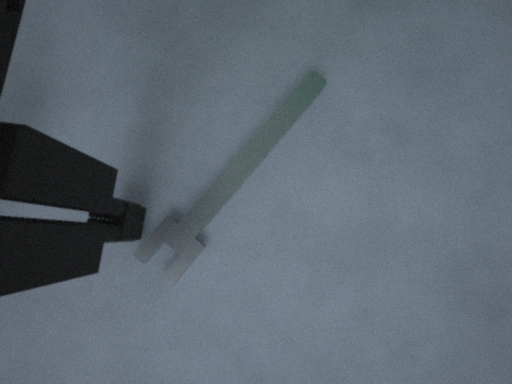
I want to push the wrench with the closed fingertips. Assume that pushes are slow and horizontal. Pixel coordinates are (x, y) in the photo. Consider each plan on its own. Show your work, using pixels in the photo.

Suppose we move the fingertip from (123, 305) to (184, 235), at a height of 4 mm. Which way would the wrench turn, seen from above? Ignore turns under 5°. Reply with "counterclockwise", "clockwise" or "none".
Center of mass: (232, 178)
The line of the push goes through the center of mass.
That leaves almost no lever to turn it.
Answer: none

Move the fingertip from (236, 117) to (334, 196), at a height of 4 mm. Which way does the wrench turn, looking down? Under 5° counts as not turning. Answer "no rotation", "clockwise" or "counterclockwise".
Center of mass: (232, 178)
Looking along the push, its line passes 33 mm left of the center of mass.
Pushing on the left turns it clockwise.
Answer: clockwise

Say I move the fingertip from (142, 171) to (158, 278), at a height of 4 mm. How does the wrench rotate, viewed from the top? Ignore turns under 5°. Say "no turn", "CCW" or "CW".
Center of mass: (232, 178)
Looking along the push, its line passes 55 mm right of the center of mass.
Pushing on the right turns it counterclockwise.
Answer: CCW
